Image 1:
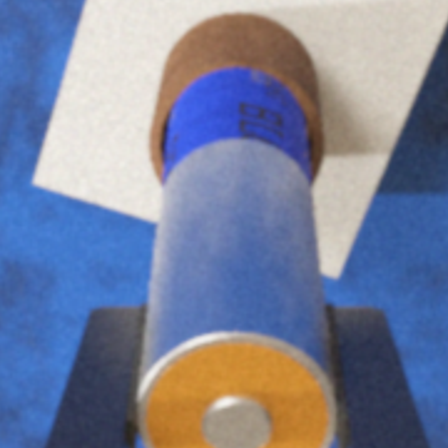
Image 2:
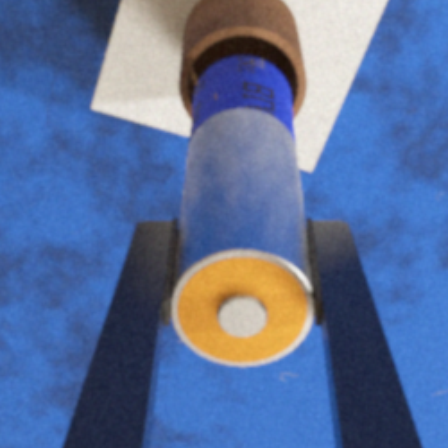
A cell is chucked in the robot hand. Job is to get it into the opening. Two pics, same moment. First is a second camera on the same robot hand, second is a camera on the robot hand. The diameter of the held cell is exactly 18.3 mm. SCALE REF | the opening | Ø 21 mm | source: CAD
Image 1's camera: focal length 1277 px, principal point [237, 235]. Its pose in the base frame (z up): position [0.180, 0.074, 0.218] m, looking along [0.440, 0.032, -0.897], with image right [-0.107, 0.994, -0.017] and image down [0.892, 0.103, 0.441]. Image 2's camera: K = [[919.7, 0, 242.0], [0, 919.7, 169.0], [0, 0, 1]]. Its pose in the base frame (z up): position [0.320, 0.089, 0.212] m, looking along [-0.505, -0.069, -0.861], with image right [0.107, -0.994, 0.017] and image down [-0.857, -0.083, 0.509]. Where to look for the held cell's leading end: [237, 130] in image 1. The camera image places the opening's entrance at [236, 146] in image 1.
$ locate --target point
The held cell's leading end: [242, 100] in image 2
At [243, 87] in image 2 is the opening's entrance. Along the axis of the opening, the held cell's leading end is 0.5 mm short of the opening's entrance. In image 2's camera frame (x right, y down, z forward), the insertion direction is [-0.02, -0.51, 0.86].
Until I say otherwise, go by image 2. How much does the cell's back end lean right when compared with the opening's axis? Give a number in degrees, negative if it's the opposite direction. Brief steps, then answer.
Tip at [242, 100]
50 mm back along its center line: [242, 246]
If it were straight, that would be at [248, 258]
The difference has a component of 5.5 px left
At about 7.1 px/mm, that's 5.5 / 7.1 = 0.8 mm
Its back end leans asin(0.8 / 50) = 1° that way, so its tip points right
Answer: -1
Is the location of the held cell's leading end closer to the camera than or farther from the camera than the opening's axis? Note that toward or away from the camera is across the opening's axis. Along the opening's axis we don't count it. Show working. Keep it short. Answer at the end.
Image 2: tip at [242, 100], opening at [243, 87]
Image 1: tip at [237, 130], opening at [236, 146]
Let g be the gap along the axis, d the offset away from image 2's camera, and s the offset to the right in image 2
s ≈ -0.2 mm
In image 2 it looks 2.6 mm out along the axis: 0.43 g + 0.9 d = 2.6
In image 1 it looks -2.2 mm out along the axis: 0.38 g - 0.92 d + 0.07 s = -2.2
Solving: g = 0.6 mm, d = 2.6 mm
Answer: farther
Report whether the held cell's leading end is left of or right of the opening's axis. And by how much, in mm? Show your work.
Tip at [242, 100], opening at [243, 87]
Gap along the axis ≈ 0.5 mm
Pushed straight in, it lands at [242, 99]
Its miss has a component of 1.1 px left
Scale that way ≈ 5.32 px/mm
Offset = 1.1 / 5.32 = 0.2 mm
Answer: left, 0.2 mm
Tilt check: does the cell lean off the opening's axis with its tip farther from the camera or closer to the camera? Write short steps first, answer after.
Tip at [242, 100]
50 mm back along its center line: [242, 246]
If it were straight, that would be at [248, 258]
The difference has a component of 11.3 px closer to the camera
At about 5.78 px/mm, that's 11.3 / 5.78 = 2.0 mm
Its back end leans asin(2.0 / 50) = 2° that way, so its tip points farther from the camera
Answer: farther
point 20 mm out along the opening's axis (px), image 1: [233, 208]
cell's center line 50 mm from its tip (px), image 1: [237, 330]
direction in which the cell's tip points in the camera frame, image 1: [0.00, -0.48, 0.88]
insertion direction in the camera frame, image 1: [0.02, -0.44, 0.90]
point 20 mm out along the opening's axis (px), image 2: [245, 138]
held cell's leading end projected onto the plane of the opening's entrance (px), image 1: [237, 128]
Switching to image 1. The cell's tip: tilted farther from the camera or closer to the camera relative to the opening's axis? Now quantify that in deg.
closer, 2 deg
